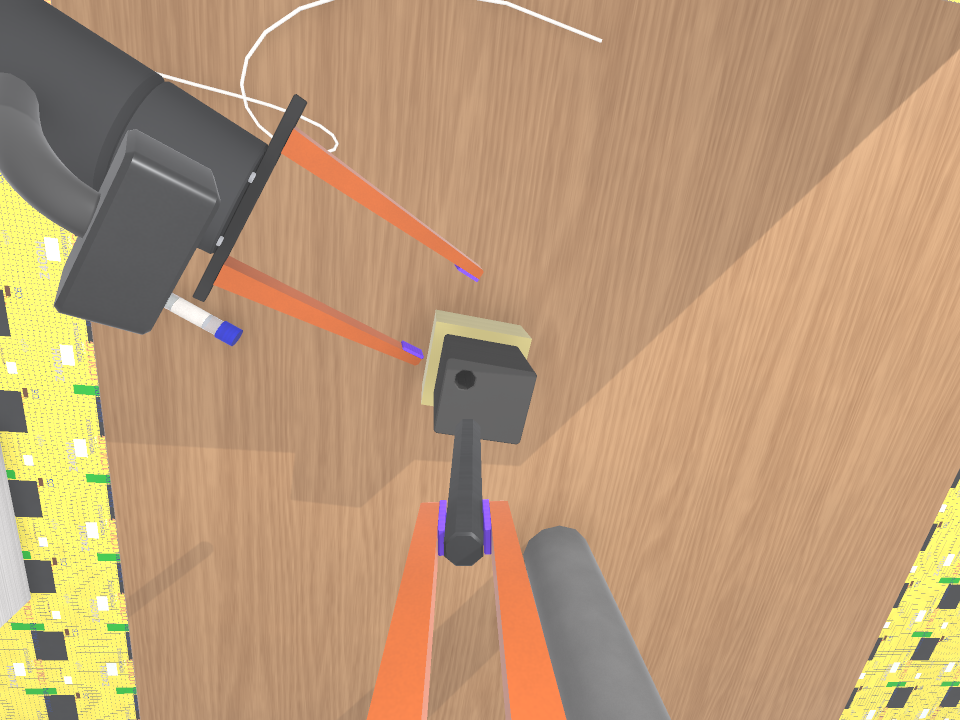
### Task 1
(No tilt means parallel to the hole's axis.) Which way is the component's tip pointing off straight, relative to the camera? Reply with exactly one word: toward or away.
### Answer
away
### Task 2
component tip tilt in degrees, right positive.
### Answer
5
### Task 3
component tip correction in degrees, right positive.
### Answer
-5
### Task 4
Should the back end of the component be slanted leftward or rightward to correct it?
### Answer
It should be slanted rightward.
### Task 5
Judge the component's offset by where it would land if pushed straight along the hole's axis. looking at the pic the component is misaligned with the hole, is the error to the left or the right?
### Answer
to the left
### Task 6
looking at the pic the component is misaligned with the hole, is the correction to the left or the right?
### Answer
to the right
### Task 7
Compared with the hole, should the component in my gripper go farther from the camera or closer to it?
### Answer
It should go closer to the camera.
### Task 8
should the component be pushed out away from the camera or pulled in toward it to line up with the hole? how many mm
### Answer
pulled in toward the camera, 1.0 mm
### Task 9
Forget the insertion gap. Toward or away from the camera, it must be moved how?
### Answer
Toward the camera
